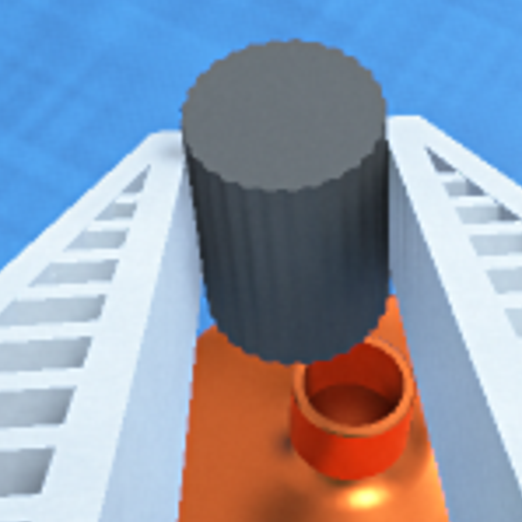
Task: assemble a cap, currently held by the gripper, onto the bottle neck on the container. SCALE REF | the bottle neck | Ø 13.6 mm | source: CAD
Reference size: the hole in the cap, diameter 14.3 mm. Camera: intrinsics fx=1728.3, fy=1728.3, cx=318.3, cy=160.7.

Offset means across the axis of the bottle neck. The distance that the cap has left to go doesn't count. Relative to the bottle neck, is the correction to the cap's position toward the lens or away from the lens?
Away from the lens
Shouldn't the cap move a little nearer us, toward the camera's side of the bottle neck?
No
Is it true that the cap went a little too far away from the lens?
No
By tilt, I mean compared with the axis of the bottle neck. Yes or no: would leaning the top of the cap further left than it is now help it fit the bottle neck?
no
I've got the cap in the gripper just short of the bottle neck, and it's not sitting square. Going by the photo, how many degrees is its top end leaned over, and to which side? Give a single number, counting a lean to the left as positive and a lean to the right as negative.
5.3°
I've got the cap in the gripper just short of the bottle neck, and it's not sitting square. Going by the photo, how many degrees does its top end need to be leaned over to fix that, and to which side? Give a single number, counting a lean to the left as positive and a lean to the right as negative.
-5.3°
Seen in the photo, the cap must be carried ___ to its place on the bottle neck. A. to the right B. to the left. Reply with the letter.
A
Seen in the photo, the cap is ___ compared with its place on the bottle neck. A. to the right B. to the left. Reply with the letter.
B
